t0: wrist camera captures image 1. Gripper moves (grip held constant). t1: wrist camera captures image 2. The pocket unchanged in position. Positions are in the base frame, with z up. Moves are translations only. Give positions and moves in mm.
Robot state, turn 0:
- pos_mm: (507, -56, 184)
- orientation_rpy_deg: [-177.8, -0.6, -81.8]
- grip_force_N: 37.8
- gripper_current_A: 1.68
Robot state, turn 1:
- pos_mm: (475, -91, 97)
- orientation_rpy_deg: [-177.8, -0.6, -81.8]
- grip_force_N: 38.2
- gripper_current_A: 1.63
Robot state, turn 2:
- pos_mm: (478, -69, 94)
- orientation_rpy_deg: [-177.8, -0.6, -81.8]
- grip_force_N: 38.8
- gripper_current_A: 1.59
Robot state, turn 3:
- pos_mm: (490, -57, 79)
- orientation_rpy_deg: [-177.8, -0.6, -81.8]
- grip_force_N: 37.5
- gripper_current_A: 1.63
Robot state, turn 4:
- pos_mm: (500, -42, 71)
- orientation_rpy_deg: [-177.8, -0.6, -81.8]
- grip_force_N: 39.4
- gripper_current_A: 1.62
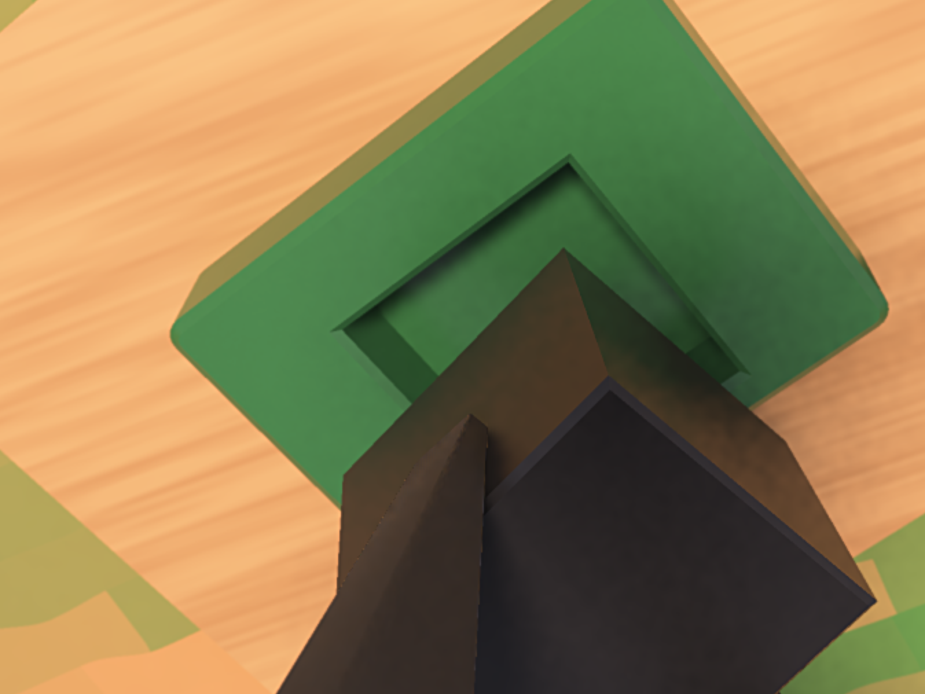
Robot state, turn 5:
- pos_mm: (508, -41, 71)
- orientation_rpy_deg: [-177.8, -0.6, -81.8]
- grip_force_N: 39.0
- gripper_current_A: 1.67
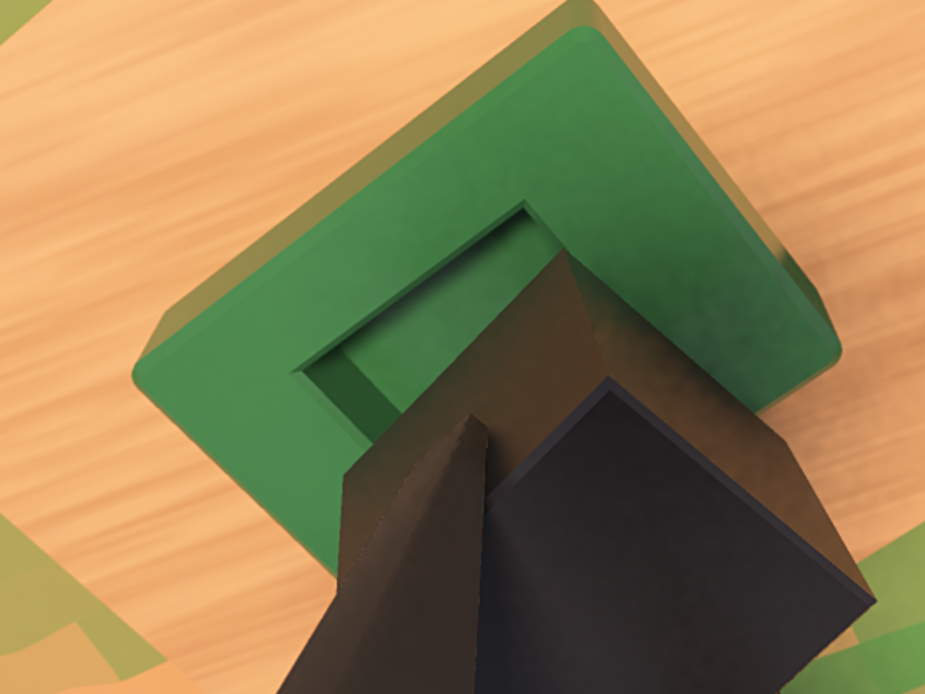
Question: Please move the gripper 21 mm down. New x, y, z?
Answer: (508, -41, 50)
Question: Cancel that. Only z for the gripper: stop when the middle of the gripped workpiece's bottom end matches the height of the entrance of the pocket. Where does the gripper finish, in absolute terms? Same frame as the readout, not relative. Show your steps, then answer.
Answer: Now at (508, -41, 71)
Move by (0, 0, -26)
x: 508 + 0 = 508
y: -41 + 0 = -41
z: 71 - 26 = 45
=> (508, -41, 45)
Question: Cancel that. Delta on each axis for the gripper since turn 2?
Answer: (30, 28, -23)
